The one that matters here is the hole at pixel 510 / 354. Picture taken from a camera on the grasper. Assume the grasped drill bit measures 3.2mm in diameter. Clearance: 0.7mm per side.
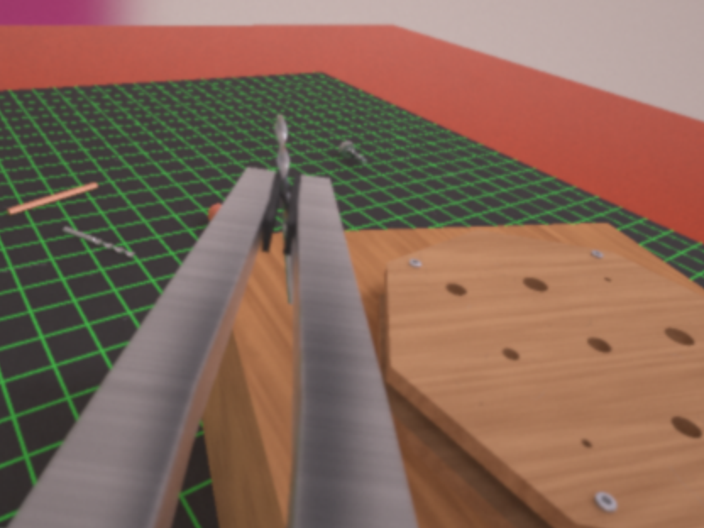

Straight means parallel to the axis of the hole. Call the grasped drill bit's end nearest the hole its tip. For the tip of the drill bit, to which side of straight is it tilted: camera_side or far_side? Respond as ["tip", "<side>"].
["tip", "camera_side"]

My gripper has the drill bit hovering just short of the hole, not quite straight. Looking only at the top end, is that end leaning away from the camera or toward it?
Away from the camera.

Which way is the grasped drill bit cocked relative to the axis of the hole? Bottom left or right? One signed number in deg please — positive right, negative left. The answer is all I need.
+15

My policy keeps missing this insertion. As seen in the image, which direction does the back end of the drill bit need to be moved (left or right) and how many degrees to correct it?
Right, 15 degrees

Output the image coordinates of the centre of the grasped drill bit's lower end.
(293, 303)

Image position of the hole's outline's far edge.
(510, 348)

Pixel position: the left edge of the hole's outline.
(501, 351)

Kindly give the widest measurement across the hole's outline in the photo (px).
19 px

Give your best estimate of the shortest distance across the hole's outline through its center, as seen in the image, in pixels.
10 px

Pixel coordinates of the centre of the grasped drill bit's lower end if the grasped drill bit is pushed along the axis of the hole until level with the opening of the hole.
(292, 313)
